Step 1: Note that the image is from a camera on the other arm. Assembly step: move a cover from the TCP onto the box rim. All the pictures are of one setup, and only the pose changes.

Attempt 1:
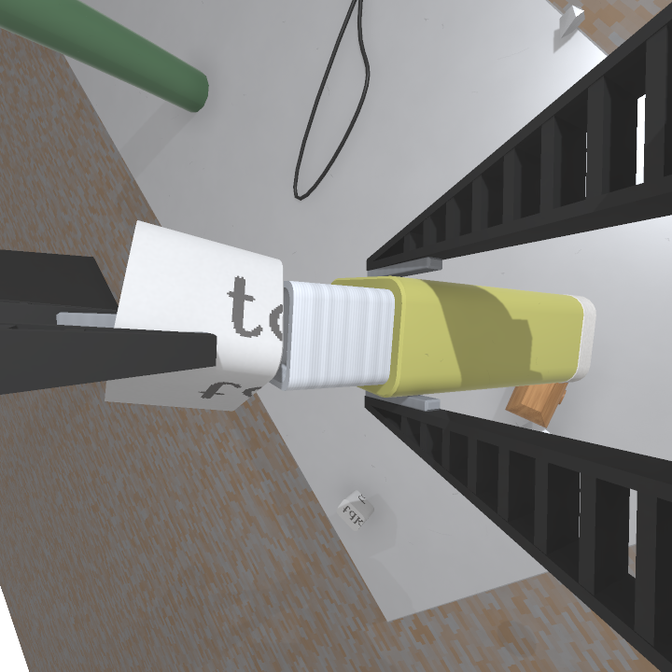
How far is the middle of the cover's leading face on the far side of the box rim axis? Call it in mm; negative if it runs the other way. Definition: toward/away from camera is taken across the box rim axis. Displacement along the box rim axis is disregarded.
0

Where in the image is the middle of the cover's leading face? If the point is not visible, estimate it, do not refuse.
(254, 340)

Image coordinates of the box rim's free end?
(265, 330)

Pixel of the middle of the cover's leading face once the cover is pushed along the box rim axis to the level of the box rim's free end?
(265, 340)

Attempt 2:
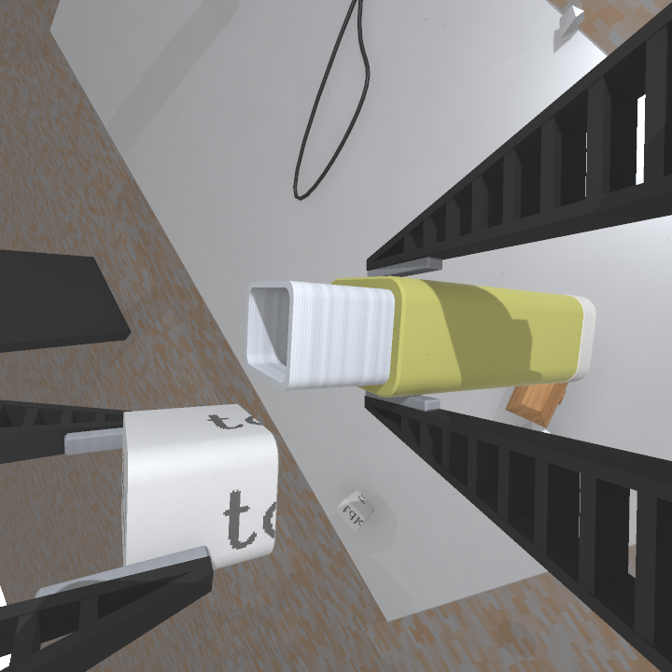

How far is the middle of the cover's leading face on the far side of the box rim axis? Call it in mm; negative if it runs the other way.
+11

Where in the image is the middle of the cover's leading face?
(251, 469)

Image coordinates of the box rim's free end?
(265, 330)

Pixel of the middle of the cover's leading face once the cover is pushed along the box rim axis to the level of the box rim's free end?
(255, 468)

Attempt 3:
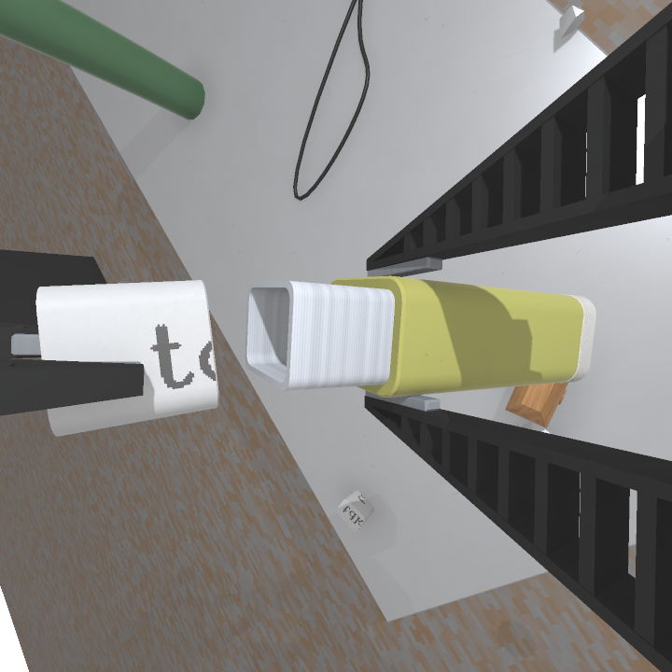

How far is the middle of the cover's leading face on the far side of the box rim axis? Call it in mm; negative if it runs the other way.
+8

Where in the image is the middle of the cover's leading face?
(203, 347)

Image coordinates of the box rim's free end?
(265, 330)

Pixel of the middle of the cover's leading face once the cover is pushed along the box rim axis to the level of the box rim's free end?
(253, 346)

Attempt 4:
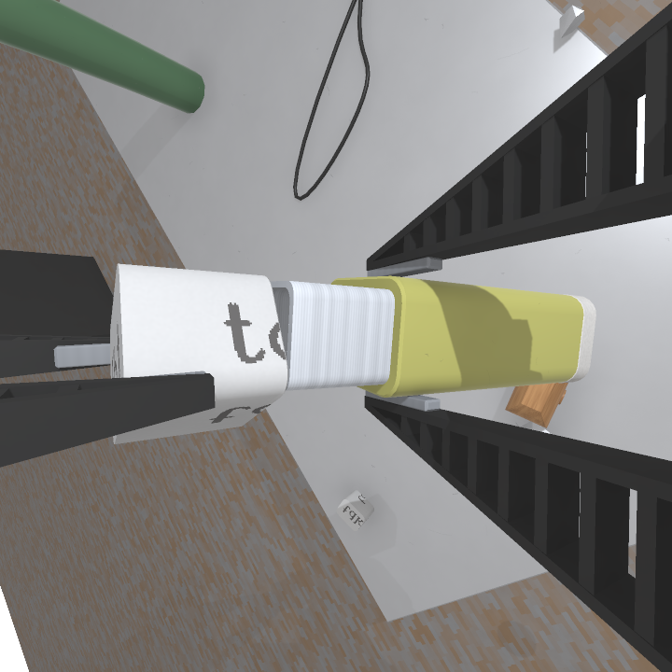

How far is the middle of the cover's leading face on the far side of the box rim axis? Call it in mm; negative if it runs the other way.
+1

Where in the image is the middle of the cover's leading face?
(251, 356)

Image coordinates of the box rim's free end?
(265, 330)

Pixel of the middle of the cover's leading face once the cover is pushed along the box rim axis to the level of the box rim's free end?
(263, 356)

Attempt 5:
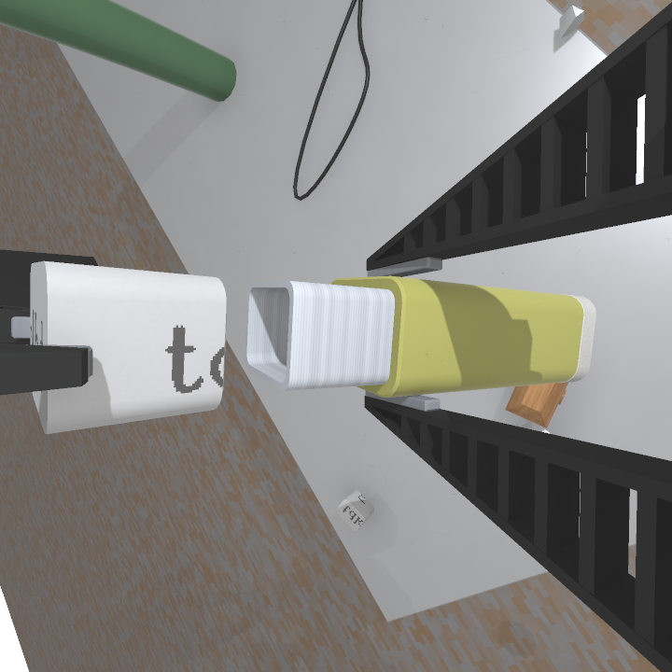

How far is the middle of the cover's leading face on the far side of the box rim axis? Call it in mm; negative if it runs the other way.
+5

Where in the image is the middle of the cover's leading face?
(191, 336)

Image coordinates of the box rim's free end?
(265, 330)

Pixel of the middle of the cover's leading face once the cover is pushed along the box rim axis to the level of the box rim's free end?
(258, 336)

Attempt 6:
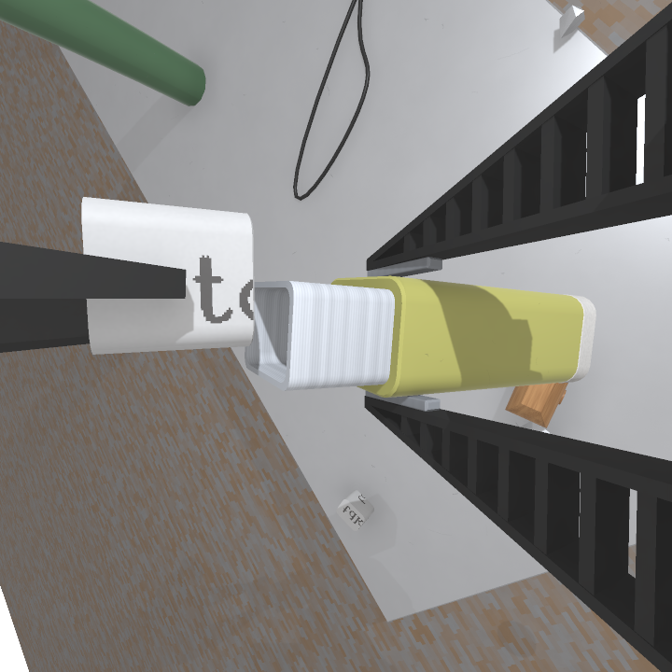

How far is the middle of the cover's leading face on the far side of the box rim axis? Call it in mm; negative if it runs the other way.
+3

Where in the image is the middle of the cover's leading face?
(234, 282)

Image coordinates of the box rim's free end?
(265, 330)

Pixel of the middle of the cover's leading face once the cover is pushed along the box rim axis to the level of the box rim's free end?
(261, 284)

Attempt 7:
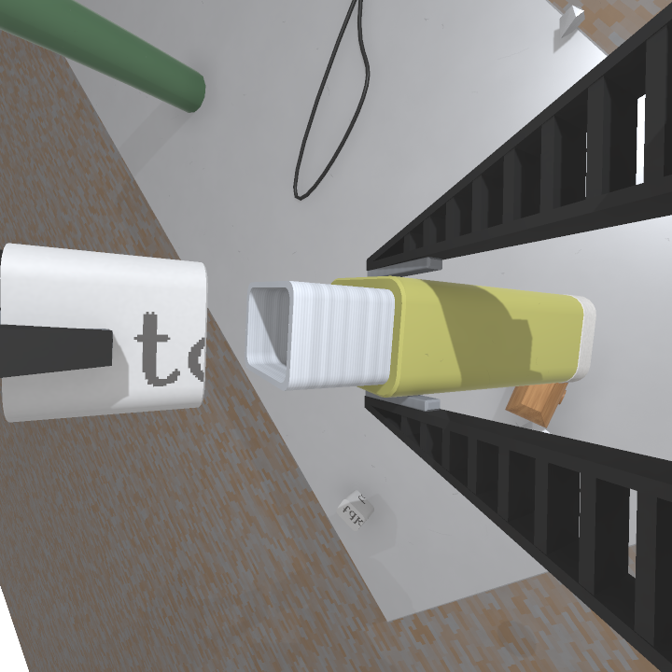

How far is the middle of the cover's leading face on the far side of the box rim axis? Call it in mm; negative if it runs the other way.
0

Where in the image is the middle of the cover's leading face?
(190, 329)

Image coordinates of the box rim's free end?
(265, 330)

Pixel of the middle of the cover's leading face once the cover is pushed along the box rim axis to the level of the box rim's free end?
(265, 330)

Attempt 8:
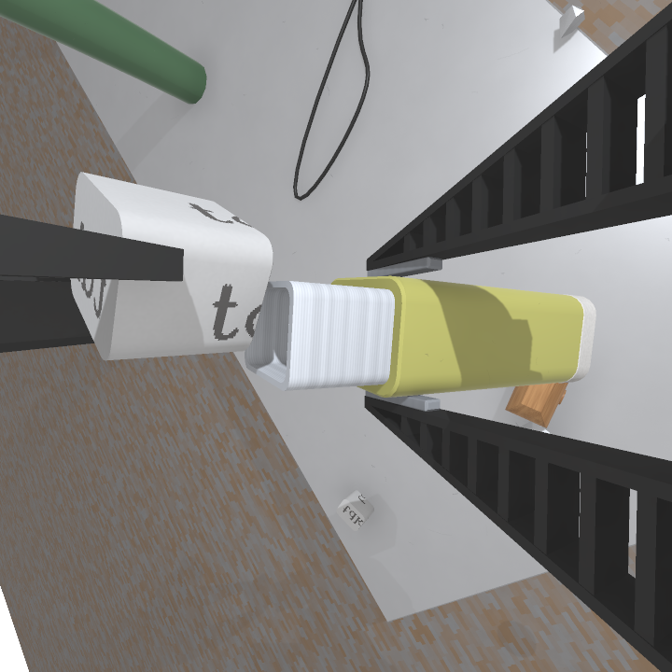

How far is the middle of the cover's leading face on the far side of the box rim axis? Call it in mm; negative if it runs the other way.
+6

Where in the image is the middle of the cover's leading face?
(225, 272)

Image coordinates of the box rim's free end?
(265, 330)

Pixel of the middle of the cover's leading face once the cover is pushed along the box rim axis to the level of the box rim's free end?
(258, 275)
